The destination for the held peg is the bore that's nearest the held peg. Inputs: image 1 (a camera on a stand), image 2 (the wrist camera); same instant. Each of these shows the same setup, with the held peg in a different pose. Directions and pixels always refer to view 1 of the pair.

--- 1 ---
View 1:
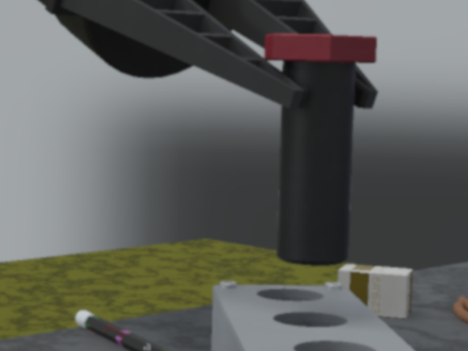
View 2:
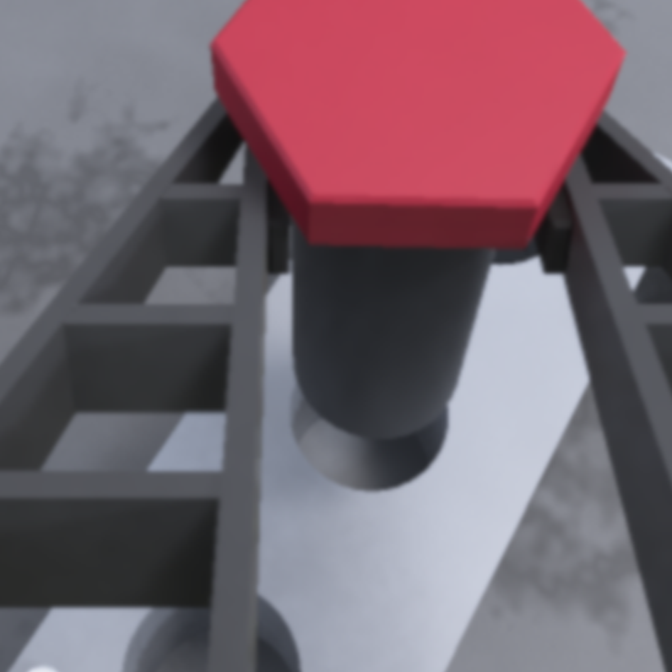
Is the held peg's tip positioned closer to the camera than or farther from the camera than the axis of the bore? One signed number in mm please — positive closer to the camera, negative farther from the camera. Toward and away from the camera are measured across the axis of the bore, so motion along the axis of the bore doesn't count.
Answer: 0

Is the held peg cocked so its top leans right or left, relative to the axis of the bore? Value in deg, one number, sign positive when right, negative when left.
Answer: 0
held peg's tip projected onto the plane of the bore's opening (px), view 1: [310, 319]
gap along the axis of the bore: 19 mm

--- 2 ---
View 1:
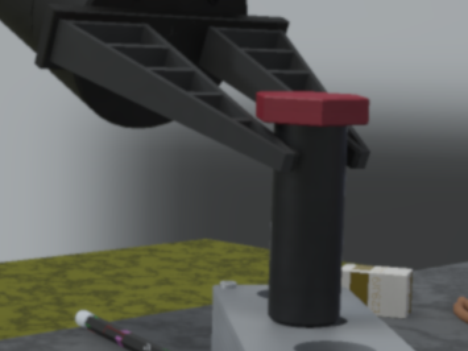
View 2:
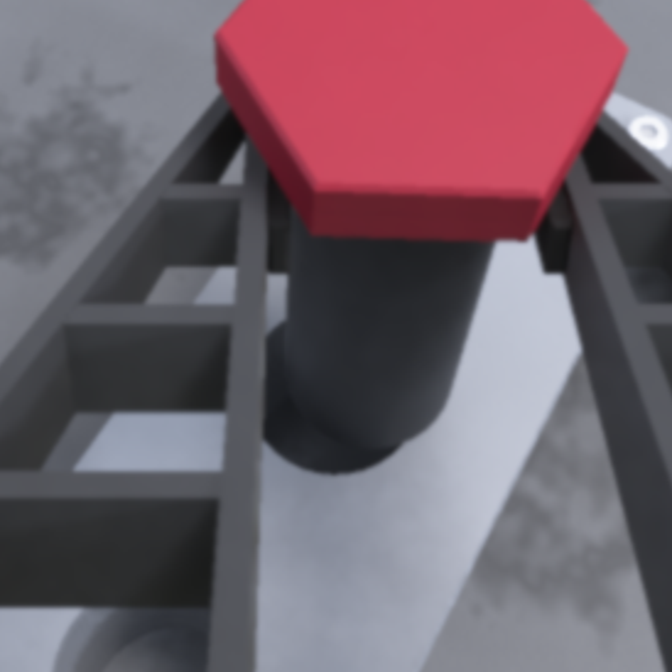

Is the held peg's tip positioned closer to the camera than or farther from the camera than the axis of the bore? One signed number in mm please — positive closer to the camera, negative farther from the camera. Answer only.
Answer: 5

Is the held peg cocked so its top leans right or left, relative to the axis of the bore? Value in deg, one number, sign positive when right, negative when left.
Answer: 0
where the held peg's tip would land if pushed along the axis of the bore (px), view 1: [303, 322]
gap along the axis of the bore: 1 mm

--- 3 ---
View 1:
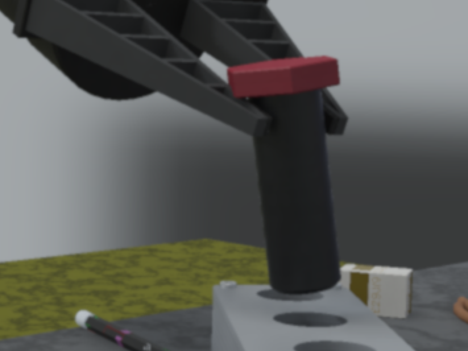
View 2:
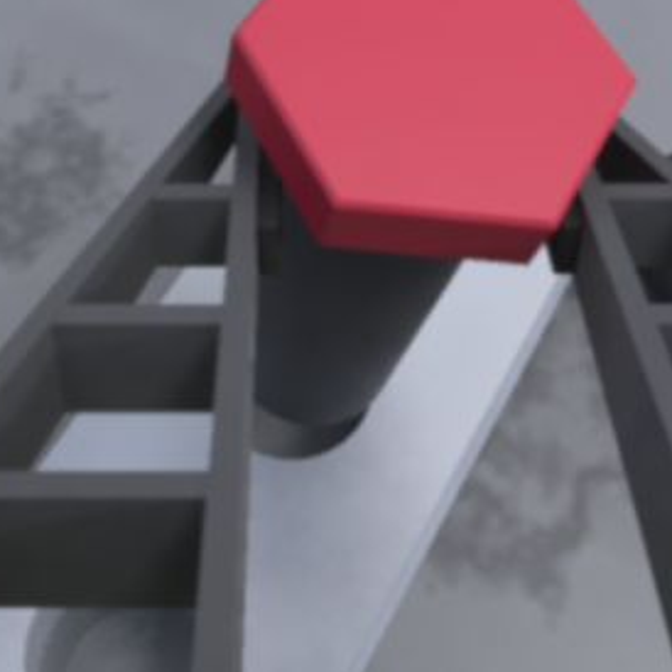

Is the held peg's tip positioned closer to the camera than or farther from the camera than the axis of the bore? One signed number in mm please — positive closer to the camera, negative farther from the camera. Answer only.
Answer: 2

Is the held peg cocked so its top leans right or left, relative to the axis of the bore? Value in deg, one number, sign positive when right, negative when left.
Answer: -8
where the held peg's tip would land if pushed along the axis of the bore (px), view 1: [304, 320]
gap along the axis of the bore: 11 mm

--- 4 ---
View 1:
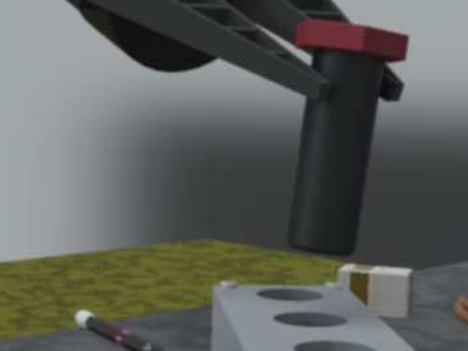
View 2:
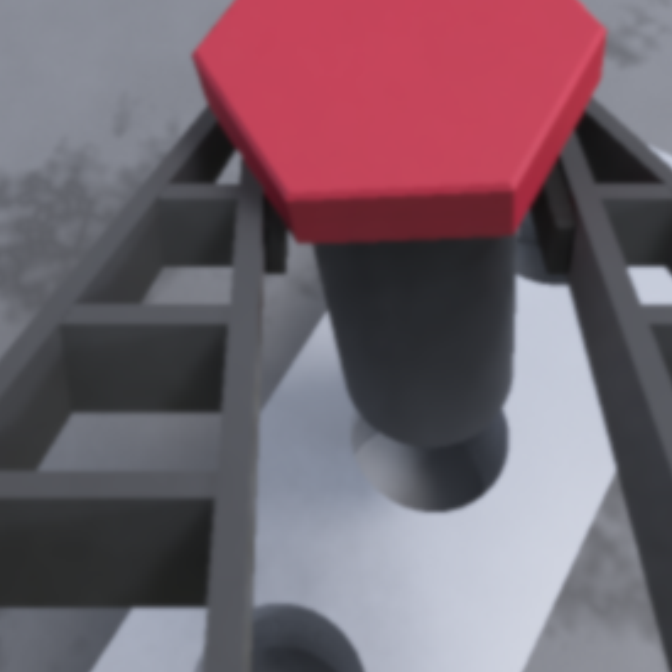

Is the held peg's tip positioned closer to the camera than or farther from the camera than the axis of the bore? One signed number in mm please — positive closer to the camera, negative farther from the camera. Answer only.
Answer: -1

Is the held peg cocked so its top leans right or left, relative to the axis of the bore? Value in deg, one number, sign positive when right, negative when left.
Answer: 7
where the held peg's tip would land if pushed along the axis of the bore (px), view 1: [316, 319]
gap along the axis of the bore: 23 mm

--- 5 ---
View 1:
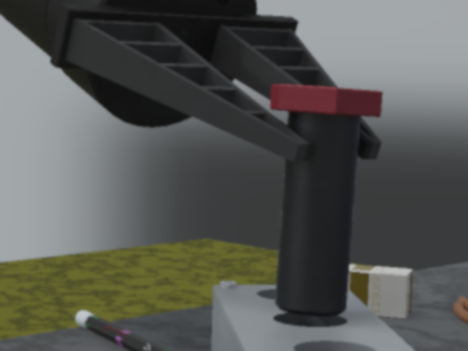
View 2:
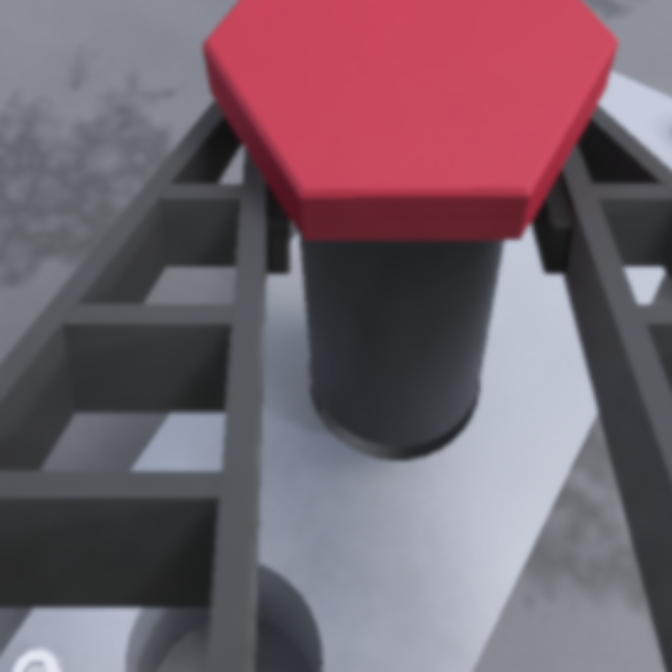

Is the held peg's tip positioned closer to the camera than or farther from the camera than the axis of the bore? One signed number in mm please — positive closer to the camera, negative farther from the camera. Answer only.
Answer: 0

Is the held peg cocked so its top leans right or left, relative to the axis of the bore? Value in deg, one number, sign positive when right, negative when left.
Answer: 2
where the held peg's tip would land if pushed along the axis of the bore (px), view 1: [309, 319]
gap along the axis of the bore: 3 mm

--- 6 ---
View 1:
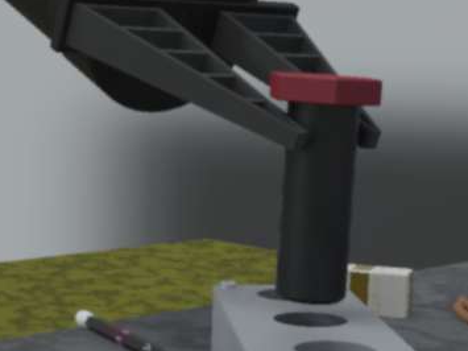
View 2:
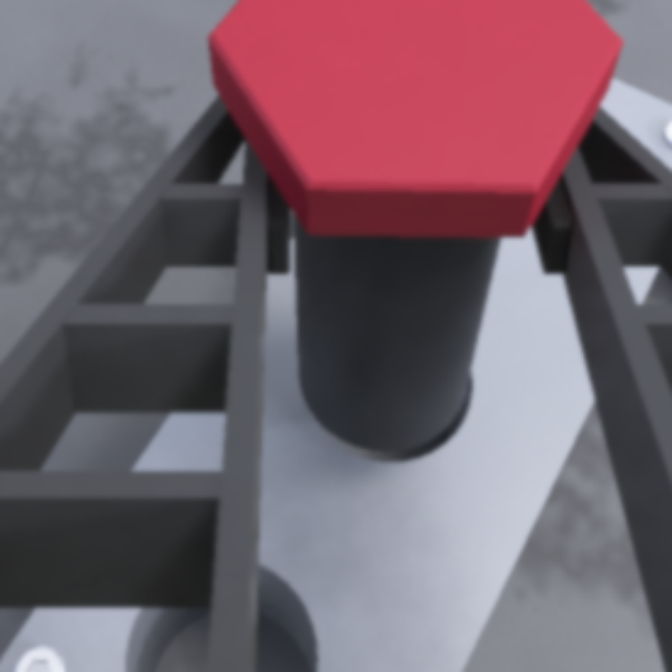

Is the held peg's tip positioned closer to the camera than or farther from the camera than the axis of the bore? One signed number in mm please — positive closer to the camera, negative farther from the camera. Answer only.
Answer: -2

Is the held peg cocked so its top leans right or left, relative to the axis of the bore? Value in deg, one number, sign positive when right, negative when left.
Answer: 2
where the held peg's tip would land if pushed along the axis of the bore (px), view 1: [309, 317]
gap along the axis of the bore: 7 mm
